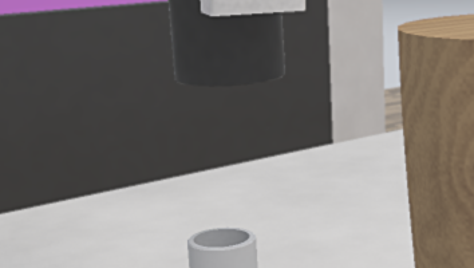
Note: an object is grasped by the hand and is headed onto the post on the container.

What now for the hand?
Move the object 2.9 mm left. Then guide it straight on.
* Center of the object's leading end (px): [230, 77]
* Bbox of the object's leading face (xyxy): [175, 69, 285, 87]
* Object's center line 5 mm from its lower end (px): [228, 43]
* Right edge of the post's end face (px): [255, 235]
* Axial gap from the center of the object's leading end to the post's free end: 24.4 mm
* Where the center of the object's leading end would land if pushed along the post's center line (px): [240, 235]
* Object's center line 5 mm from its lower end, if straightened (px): [228, 43]
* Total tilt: 0.5°
